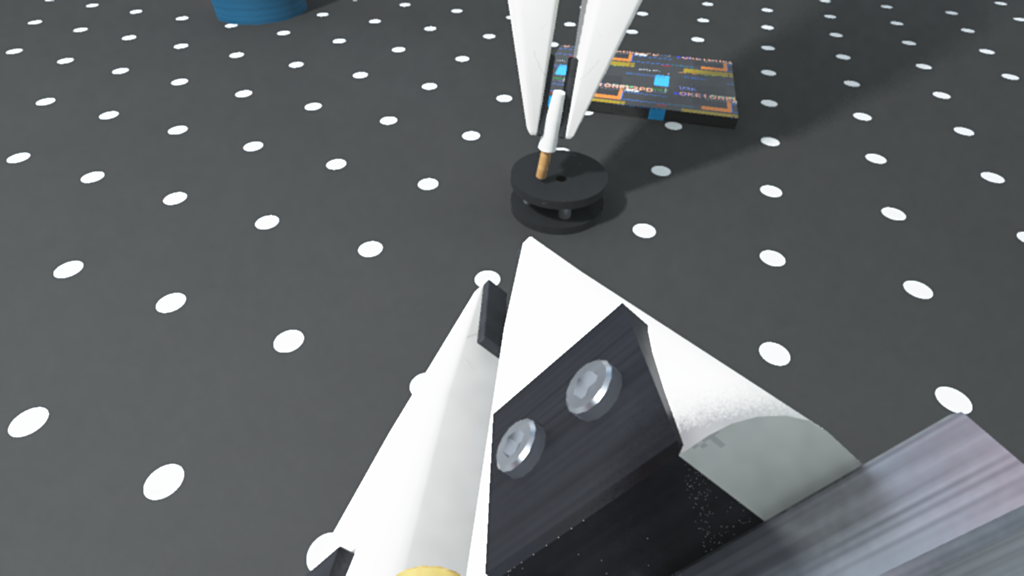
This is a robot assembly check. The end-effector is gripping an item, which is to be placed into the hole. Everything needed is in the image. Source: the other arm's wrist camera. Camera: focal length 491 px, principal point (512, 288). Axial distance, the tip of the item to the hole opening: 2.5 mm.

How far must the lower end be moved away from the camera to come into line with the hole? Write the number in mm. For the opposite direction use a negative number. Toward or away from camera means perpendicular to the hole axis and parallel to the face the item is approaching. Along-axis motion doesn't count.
+3.5
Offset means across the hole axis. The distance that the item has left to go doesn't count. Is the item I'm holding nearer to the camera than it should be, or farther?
It's nearer than it should be.
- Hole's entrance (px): (561, 178)
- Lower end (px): (540, 176)
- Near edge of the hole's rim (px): (561, 181)
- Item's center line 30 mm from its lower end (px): (557, 100)
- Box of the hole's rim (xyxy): [555, 175, 566, 181]
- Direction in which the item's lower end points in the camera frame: [-0.15, 0.72, 0.68]
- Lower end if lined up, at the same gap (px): (561, 172)
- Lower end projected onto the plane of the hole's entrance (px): (540, 182)
